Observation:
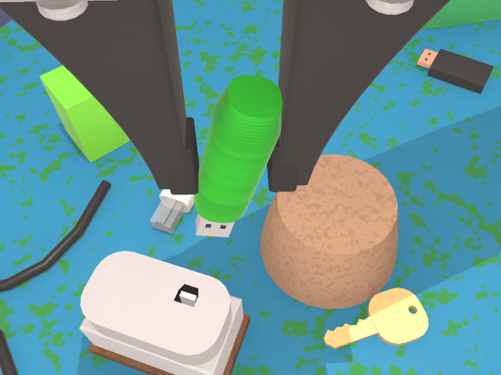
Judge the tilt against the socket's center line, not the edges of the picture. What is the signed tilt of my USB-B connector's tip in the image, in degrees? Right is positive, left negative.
-12°
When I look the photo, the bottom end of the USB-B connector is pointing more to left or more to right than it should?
left
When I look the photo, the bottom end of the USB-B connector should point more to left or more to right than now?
right
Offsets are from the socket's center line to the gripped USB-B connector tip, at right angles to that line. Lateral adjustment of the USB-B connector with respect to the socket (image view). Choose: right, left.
Left
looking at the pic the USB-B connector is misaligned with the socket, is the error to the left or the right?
to the right
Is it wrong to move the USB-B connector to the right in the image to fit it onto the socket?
Yes
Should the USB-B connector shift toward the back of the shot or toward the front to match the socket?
Toward the back
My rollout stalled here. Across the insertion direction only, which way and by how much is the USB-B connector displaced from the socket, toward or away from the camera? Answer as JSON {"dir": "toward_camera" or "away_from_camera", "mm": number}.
{"dir": "toward_camera", "mm": 16}
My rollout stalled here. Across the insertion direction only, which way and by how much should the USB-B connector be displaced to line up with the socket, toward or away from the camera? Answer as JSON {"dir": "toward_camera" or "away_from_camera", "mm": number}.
{"dir": "away_from_camera", "mm": 16}
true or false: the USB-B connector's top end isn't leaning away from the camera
true
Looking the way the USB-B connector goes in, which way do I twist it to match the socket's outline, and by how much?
Clockwise, 22°
